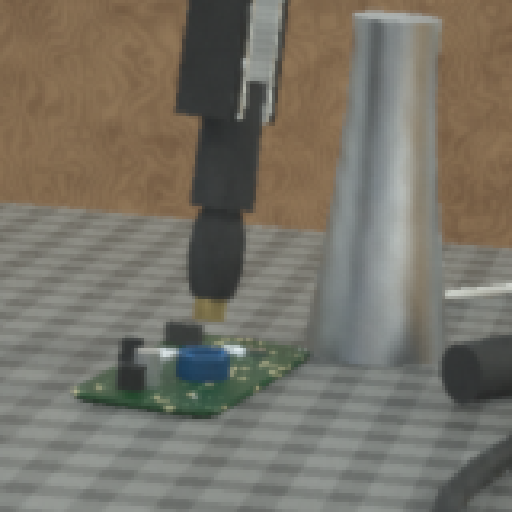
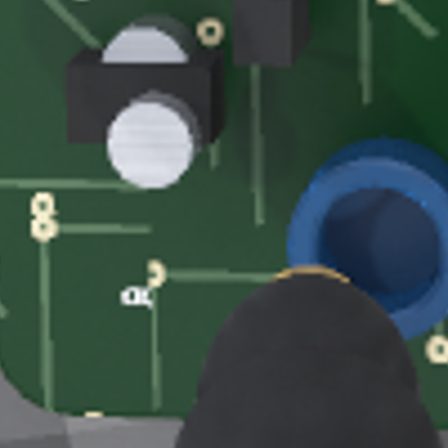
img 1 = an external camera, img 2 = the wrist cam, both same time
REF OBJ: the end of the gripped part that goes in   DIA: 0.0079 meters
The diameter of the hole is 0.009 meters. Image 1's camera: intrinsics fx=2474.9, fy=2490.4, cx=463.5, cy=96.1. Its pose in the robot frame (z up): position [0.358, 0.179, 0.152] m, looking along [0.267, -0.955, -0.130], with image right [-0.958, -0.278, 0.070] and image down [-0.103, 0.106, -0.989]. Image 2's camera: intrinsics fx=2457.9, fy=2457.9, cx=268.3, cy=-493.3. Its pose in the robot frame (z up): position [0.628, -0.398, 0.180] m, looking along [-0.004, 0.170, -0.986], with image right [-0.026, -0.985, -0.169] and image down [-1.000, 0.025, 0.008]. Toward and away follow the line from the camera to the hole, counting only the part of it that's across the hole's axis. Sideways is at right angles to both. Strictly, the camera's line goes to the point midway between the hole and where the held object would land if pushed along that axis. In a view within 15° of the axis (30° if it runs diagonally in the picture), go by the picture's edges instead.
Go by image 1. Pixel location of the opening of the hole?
(204, 351)
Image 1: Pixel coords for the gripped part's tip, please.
(208, 319)
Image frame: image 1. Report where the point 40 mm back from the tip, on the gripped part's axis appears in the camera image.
(227, 155)
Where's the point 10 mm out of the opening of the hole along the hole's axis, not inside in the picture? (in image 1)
(206, 311)
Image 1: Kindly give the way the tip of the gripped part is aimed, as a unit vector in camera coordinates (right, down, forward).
[-0.11, 0.99, -0.02]
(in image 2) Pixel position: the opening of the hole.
(377, 252)
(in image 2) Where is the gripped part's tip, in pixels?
(309, 322)
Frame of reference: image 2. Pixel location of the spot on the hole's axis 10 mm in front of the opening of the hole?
(358, 298)
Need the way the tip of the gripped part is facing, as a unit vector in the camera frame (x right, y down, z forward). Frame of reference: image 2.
[0.02, -0.01, 1.00]
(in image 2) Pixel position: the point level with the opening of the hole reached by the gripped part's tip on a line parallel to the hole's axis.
(328, 280)
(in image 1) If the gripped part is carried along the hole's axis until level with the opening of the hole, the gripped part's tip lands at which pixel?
(206, 355)
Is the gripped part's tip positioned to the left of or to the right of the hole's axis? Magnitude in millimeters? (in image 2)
Left, 2 mm
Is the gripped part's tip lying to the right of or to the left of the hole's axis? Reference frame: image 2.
Left
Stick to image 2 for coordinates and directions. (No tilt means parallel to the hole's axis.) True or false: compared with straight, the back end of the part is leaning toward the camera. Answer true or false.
true
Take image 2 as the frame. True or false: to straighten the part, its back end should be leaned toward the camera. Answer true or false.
false
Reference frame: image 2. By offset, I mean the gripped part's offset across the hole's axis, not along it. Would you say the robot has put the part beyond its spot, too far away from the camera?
Yes
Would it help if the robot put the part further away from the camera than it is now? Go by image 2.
No
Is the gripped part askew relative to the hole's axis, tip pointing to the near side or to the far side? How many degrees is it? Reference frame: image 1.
Near side, 8 degrees
